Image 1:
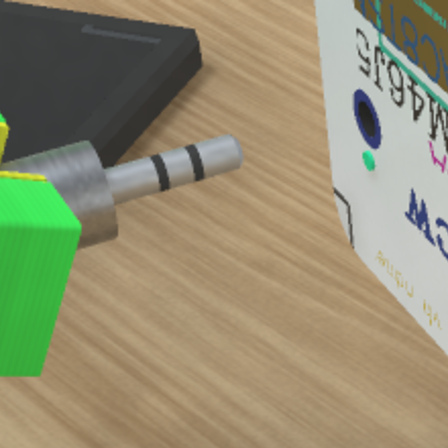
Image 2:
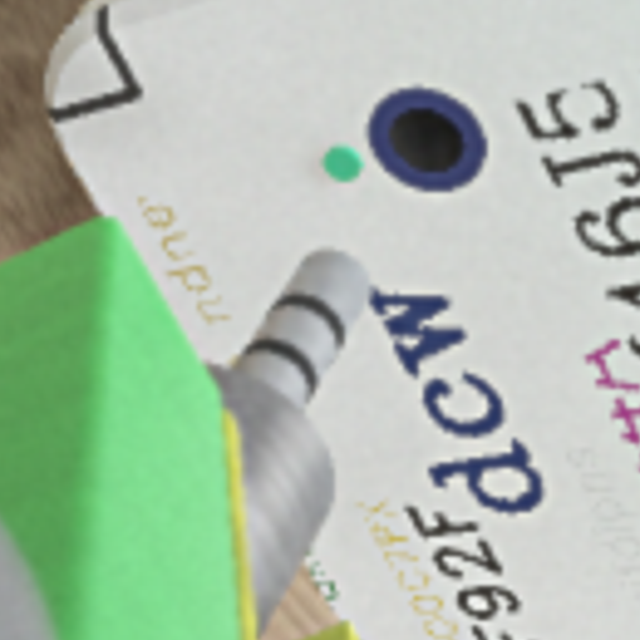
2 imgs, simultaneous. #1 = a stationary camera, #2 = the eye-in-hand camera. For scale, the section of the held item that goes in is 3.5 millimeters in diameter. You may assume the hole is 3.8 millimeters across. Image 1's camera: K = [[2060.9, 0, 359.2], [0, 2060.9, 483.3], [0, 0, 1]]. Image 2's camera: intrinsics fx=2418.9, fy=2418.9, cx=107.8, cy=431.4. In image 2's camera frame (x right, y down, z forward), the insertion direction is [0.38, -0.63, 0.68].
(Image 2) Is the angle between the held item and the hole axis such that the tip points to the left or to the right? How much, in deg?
2 degrees right
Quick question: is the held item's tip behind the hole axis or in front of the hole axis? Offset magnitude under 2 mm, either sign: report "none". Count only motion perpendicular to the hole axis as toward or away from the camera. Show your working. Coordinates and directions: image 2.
Image 2: tip at (338,275), hole at (426,140)
Image 1: tip at (238,150), hole at (367,119)
Let g be the gap along the axis, d the offset away from image 2's camera, and s the offset to the right in image 2
s ≈ -0.7 mm
In image 2 it looks 7.1 mm out along the axis: 0.61 g + 0.79 d = 7.1
In image 1 it looks 12.7 mm out along the axis: 0.94 g - 0.05 d - 0.34 s = 12.7
Solving: g = 13.2 mm, d = -1.2 mm
=> none
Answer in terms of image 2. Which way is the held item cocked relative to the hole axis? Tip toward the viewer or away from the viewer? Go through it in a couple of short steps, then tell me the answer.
If it were straight, the held item would be seen about 41° from end-on
It's seen about 39° from end-on
Its tail end leans 41 - 39 = 2° toward the viewer, so its tip points away from the viewer
=> away
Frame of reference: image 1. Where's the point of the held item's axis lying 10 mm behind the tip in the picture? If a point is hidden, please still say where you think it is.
(140,178)
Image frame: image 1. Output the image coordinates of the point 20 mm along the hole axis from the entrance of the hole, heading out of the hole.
(179,180)
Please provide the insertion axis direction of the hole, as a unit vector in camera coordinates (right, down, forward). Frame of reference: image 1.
[0.89, -0.34, 0.29]
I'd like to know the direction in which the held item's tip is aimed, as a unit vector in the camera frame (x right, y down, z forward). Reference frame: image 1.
[0.92, -0.31, 0.25]
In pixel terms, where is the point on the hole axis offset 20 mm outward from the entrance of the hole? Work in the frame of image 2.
(294,392)
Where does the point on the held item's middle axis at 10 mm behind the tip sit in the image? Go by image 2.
(258,403)
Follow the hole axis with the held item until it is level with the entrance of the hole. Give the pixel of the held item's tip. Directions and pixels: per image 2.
(422,117)
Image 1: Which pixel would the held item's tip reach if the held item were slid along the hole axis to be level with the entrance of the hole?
(361,110)
